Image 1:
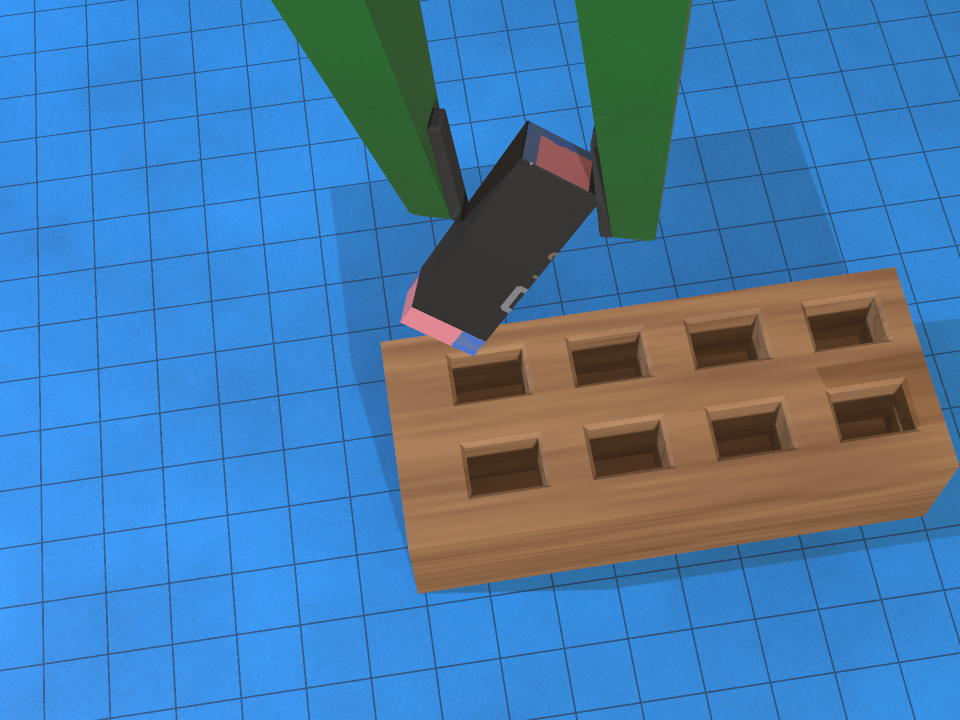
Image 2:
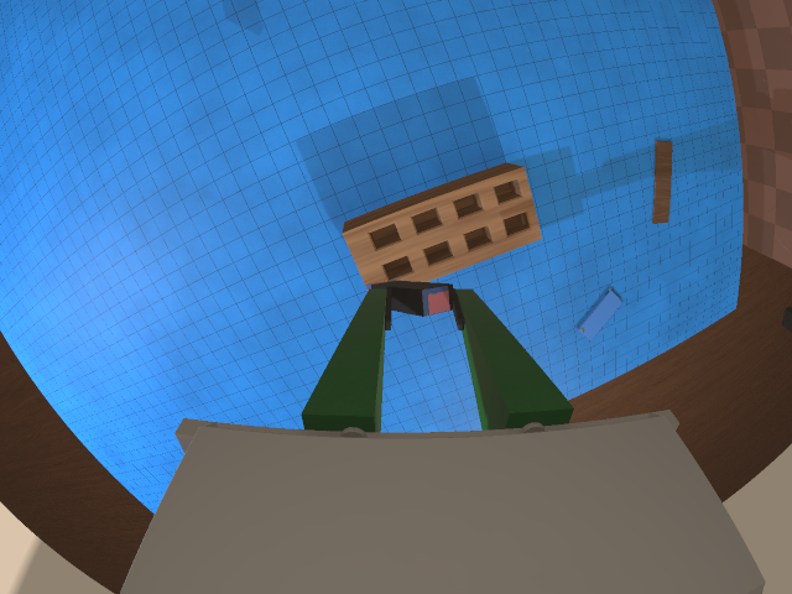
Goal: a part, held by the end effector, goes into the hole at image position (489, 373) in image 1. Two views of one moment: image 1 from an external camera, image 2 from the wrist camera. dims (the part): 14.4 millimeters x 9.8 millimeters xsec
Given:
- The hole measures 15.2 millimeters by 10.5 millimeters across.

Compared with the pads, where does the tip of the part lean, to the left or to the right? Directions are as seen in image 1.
left

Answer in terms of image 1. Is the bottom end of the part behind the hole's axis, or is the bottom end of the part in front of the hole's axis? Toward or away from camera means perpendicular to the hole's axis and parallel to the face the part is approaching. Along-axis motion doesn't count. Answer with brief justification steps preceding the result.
Image 1: tip at (440, 320), hole at (489, 373)
Image 2: tip at (381, 292), hole at (385, 236)
Let g be the gap along the axis, d the offset away from image 1's camera, and s the offset to the right in image 1
s ≈ -8.6 mm
In image 1 it looks 9.8 mm out along the axis: 0.44 g + 0.9 d + 0.03 s = 9.8
In image 2 it looks 24.5 mm out along the axis: 0.27 g - 0.96 d - 0.05 s = 24.5
Solving: g = 47.1 mm, d = -11.8 mm
Answer: in front

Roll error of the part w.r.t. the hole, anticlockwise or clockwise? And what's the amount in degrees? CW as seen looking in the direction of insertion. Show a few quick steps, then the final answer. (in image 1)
Across its tip, its midline runs from (404, 303) to (476, 337)
Matched to the hole, that would run from (404, 314) to (476, 326)
So it's rolled about 20° clockwise
Answer: clockwise, 20 deg

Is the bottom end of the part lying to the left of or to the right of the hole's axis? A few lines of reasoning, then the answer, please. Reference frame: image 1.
Tip at (440, 320), hole at (489, 373)
Gap along the axis ≈ 47.0 mm
Pushed straight in, it lands at (452, 428)
Its miss has a component of 41.5 px to the left
Scale that way ≈ 4.83 px/mm
Offset = 41.5 / 4.83 = 8.6 mm
Answer: left

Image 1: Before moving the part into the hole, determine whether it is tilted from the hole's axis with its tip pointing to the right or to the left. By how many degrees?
left, 30 deg

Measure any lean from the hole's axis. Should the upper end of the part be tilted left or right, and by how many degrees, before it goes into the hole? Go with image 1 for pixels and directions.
Left, 30 degrees

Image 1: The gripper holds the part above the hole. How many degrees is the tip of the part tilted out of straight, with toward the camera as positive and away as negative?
+11°

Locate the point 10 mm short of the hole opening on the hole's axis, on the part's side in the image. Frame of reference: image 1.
(488, 352)

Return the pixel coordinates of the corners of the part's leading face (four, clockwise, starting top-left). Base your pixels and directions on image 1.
(409, 284), (480, 318), (472, 357), (399, 323)

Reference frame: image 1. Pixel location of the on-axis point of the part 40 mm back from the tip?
(553, 173)

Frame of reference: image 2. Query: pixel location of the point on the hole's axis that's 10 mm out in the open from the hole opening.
(386, 241)

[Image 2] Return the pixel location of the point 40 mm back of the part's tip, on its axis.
(433, 299)

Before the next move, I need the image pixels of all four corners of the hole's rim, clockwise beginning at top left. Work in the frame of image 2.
(369, 233), (394, 223), (401, 240), (376, 249)

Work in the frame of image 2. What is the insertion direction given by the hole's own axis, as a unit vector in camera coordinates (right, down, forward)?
[-0.10, -0.42, 0.90]

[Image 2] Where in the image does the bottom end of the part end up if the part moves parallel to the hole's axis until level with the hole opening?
(376, 259)
